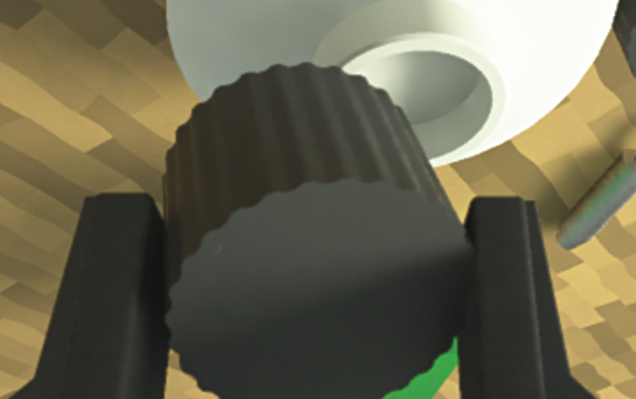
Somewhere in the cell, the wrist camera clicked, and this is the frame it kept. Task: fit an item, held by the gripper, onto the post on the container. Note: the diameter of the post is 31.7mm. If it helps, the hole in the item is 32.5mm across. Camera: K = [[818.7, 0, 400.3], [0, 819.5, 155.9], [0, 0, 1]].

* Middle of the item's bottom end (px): (295, 177)
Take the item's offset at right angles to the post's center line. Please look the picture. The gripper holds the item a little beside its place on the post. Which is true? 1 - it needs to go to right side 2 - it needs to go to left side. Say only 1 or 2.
1
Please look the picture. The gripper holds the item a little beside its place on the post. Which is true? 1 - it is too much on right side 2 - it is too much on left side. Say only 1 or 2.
2
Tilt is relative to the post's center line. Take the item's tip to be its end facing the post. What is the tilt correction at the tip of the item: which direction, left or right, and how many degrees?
Right, 8°
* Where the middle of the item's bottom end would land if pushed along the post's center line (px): (291, 114)
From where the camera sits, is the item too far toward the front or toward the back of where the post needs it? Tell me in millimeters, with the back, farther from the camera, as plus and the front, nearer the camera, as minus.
-2 mm
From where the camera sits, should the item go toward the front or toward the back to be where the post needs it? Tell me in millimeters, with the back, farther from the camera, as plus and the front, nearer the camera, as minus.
+2 mm
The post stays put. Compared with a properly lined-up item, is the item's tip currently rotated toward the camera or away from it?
The tip is rotated 16° away from the camera.
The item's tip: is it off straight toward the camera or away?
Away, by 16°.
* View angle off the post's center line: 47°
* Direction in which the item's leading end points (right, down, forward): [-0.25, -0.53, 0.81]
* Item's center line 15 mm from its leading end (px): (311, 240)
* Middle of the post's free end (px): (413, 111)
